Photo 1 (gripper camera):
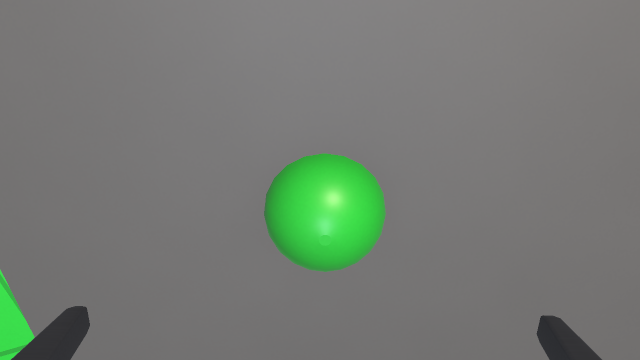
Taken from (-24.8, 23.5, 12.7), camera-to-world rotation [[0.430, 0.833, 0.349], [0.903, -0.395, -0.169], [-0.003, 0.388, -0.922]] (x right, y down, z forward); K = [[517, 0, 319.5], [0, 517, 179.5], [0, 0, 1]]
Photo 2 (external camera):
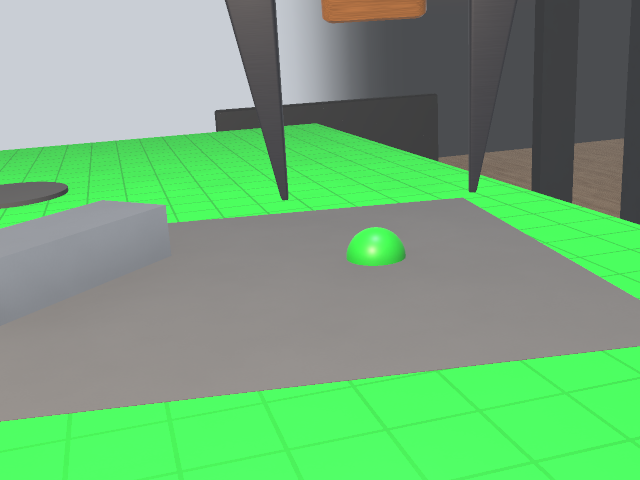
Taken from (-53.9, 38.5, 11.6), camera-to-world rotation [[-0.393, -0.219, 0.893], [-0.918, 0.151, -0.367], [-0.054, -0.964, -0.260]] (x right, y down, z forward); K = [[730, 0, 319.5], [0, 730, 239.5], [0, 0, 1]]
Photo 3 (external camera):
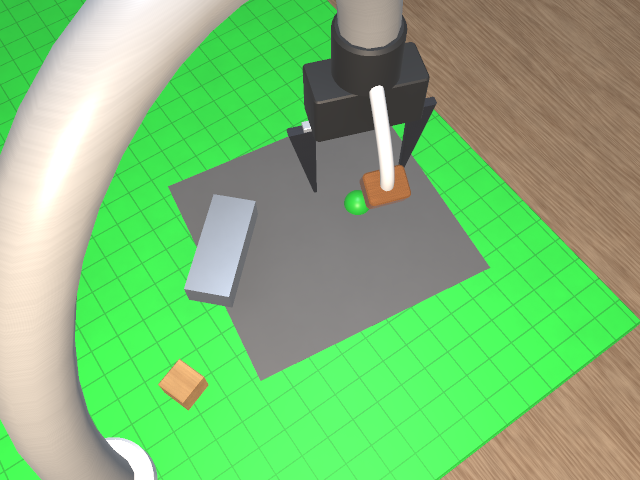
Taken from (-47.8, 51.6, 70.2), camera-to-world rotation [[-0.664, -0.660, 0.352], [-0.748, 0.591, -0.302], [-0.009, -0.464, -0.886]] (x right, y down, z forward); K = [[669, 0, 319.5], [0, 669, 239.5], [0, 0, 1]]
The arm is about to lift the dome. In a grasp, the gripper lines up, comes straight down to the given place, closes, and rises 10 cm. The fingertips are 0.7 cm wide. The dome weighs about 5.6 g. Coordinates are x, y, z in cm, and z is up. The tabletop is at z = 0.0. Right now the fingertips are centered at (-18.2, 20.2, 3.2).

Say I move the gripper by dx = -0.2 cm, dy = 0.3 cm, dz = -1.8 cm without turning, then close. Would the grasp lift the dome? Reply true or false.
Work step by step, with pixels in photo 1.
Open fingertips: (123, 261) and (519, 269)
Their height above the table: 1.4 cm
Way in: clear.
The fingers overlap it by 0.2 cm from their tips.
They meet a corner or a slope.
That's too steep for friction to hold.
Answer: false
